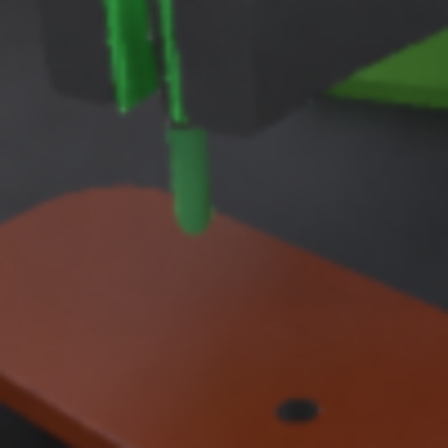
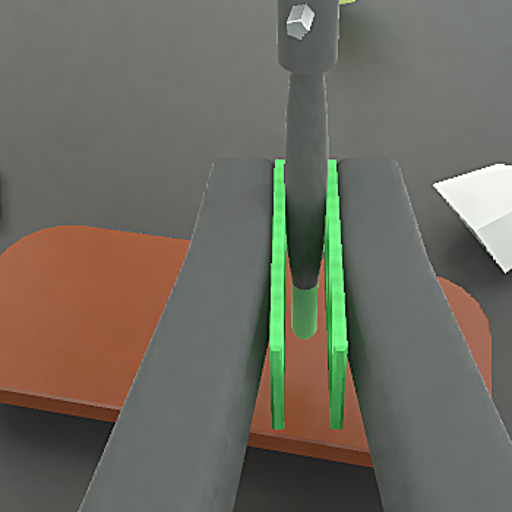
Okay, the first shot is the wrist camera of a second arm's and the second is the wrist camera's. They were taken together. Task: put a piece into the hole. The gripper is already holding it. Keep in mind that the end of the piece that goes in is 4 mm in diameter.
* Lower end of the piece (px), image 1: [195, 228]
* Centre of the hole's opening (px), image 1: [297, 410]
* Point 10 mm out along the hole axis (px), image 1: [290, 324]
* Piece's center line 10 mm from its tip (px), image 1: [187, 147]
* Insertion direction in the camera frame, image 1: [0.11, 0.93, 0.34]
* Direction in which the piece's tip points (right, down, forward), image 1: [0.09, 0.94, 0.32]
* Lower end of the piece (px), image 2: [304, 332]
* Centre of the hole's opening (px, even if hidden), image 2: [185, 300]
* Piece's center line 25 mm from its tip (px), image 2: [305, 224]
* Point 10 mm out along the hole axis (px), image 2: [181, 262]
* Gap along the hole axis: 8.0 mm
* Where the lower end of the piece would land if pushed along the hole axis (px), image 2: [304, 363]
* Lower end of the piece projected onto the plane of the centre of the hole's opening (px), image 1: [202, 291]
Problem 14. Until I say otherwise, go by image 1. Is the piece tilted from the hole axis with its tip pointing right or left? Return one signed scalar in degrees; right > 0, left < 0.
-1
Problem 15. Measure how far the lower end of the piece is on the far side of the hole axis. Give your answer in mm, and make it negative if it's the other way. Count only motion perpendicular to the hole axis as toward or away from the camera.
23.9
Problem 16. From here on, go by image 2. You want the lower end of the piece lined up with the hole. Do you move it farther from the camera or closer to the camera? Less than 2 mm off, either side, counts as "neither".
Farther
